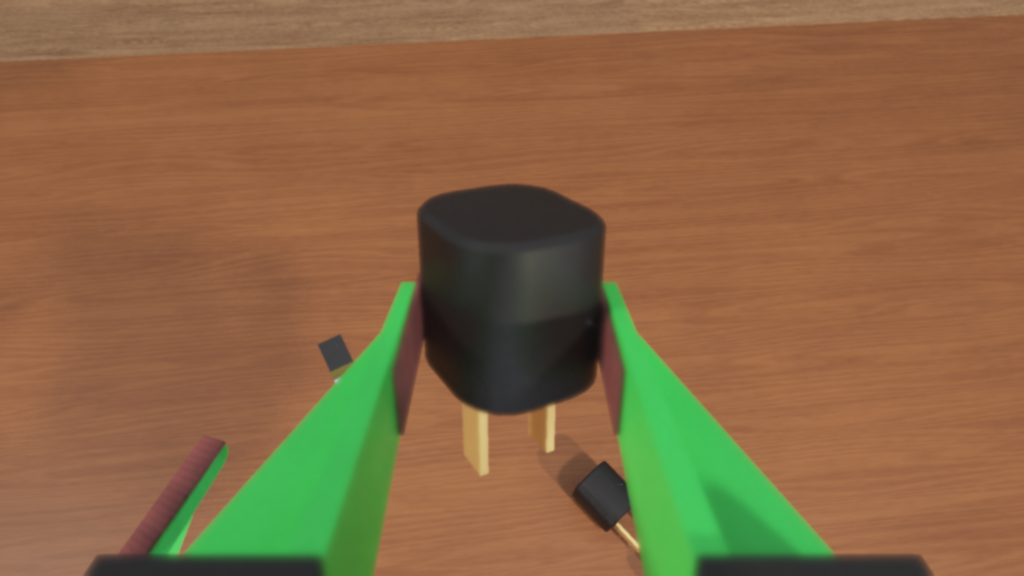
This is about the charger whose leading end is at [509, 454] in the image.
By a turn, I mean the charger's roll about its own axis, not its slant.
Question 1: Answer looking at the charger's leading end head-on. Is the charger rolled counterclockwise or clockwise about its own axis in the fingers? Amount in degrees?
clockwise, 28 degrees
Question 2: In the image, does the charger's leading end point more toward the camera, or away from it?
away
